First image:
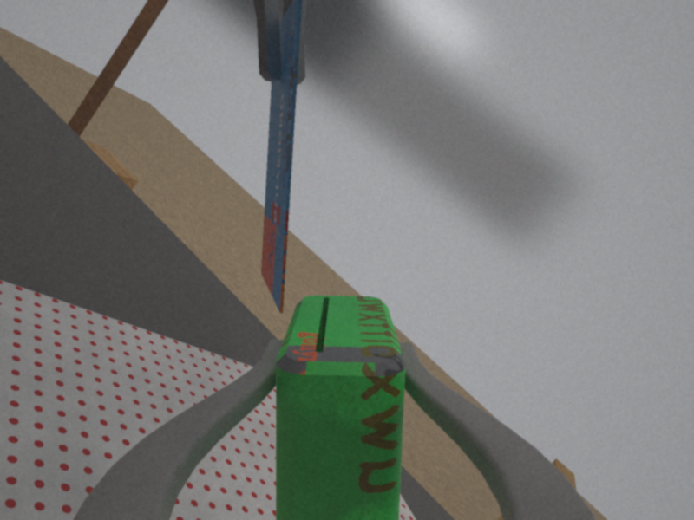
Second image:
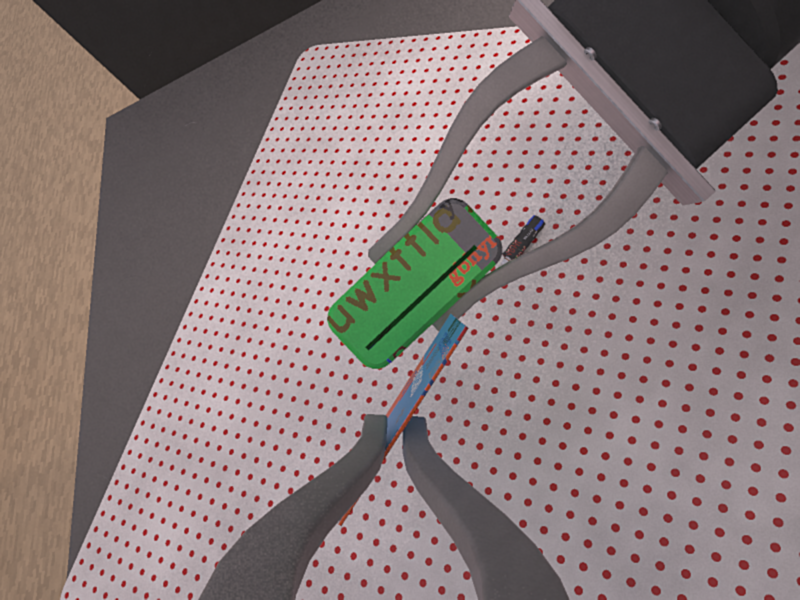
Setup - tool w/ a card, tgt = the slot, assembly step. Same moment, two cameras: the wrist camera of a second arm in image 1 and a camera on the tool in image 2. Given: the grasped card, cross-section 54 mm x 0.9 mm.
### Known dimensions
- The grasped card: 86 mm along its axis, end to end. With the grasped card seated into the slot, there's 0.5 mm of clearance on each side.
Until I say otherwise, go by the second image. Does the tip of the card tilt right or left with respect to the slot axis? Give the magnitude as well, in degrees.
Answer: Right, 2 deg

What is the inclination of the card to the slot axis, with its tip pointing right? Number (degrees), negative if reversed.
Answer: 2

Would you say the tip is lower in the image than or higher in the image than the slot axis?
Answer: Lower

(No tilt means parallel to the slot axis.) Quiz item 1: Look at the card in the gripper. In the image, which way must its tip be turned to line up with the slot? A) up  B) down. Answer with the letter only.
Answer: A

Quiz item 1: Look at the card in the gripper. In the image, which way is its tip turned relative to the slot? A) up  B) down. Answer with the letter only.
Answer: B

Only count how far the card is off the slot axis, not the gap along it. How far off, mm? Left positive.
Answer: 3.5 mm

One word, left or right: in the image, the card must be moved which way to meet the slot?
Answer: right

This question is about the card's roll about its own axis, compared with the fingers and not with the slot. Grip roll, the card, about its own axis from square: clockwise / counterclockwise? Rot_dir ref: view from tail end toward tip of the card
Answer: Clockwise

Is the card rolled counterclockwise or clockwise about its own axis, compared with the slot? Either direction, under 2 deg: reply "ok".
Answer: Counterclockwise

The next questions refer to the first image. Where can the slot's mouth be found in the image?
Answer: (323, 320)

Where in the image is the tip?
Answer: (270, 290)

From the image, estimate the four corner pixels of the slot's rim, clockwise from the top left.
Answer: (323, 297), (329, 297), (323, 351), (315, 351)

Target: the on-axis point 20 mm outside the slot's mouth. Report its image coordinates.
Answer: (324, 251)

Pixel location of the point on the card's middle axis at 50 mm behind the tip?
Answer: (279, 135)

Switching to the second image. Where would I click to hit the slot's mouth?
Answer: (421, 297)

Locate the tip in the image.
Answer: (411, 376)

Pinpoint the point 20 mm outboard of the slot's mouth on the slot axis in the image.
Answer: (423, 300)

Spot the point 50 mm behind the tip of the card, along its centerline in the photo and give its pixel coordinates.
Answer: (407, 400)

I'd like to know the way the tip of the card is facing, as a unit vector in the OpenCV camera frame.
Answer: [0.06, -0.01, 1.00]

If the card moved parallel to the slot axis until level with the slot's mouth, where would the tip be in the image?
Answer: (411, 375)

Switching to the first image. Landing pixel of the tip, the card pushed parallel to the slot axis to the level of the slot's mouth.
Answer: (270, 300)

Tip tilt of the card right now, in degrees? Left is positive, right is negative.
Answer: +3°
